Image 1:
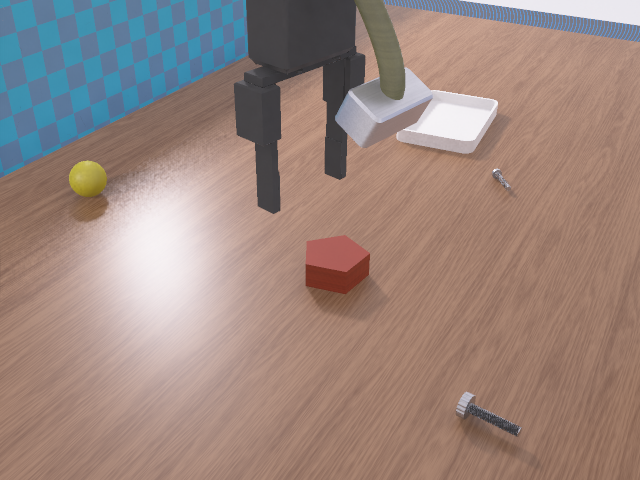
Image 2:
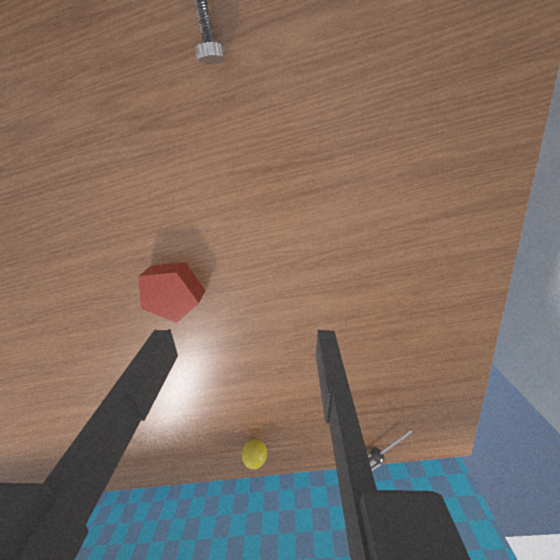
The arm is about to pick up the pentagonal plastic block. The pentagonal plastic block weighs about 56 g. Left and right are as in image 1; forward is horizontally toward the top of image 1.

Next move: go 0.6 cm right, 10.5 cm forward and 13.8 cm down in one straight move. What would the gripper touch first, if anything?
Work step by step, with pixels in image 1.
Path of the gripper's tip: [303, 191] to [312, 268]
Height above the table: 15.2 cm to 1.4 cm
After 16.2 cm, a finger hits the pentagonal plastic block at [328, 247].
Answer: The pentagonal plastic block
